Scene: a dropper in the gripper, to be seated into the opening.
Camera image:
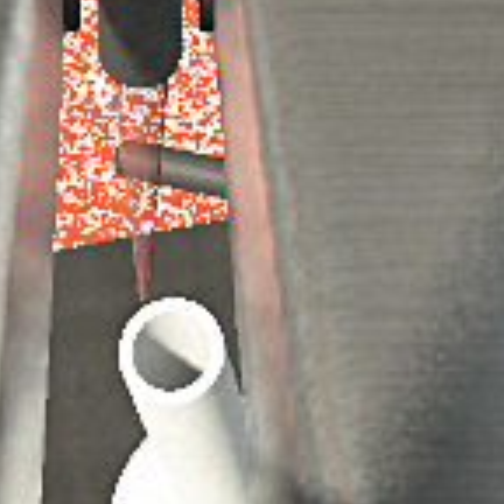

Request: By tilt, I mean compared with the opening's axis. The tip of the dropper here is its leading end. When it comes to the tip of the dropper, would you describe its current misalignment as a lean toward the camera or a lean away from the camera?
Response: Away
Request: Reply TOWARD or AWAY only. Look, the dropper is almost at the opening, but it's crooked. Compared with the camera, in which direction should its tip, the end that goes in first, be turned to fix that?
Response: TOWARD
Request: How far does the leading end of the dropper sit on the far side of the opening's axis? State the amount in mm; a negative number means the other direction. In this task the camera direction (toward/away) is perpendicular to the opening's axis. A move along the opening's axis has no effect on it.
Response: 4.8
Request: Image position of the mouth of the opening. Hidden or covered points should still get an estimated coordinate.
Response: (171, 350)
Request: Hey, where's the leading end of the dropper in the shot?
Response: (144, 296)
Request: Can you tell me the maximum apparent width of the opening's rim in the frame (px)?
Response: 82 px
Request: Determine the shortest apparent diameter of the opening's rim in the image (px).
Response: 78 px
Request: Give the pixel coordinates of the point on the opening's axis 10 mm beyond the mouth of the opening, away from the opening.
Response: (153, 302)
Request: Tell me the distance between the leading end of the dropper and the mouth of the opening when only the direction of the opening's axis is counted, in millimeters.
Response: 3.3 mm
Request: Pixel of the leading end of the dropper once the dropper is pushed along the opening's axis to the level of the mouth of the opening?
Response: (150, 311)
